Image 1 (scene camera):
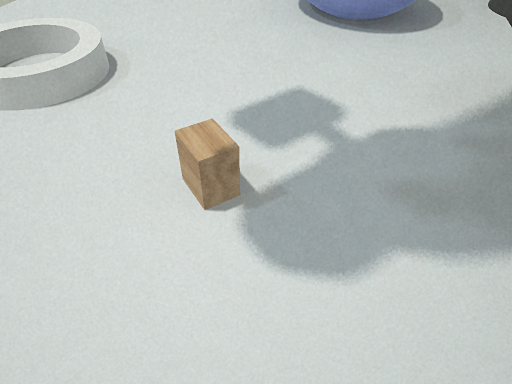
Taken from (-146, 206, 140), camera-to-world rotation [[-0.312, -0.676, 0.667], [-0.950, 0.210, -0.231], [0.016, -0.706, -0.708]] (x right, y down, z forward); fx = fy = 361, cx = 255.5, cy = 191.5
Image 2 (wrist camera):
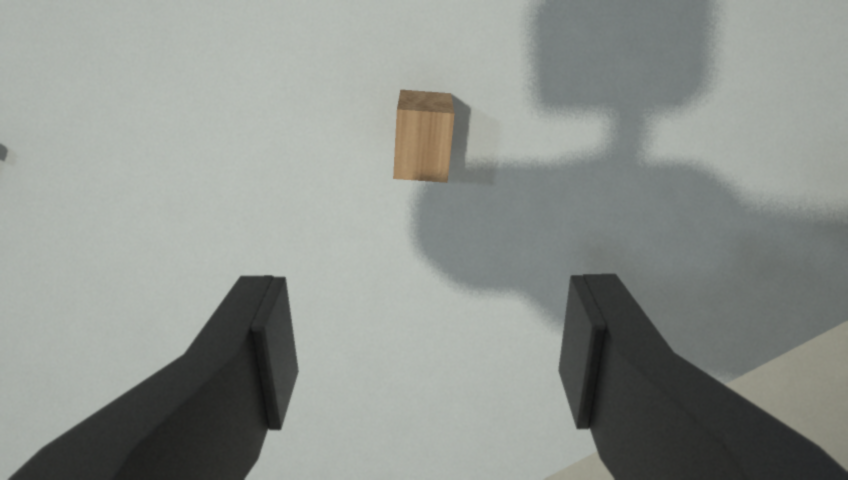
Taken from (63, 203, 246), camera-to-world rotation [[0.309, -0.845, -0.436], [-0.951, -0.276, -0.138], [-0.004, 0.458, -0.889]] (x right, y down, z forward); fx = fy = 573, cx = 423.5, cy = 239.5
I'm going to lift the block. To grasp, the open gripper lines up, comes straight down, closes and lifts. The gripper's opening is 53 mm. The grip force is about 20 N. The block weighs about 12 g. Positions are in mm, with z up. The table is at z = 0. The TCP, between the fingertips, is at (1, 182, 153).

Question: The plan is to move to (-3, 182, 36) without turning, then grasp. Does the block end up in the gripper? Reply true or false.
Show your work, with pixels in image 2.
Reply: Open fingertips: (356, 151) and (496, 150)
Their height above the table: 36 mm
Way in: clear.
Between the pads: nothing. They close 3 mm short of it.
Answer: false
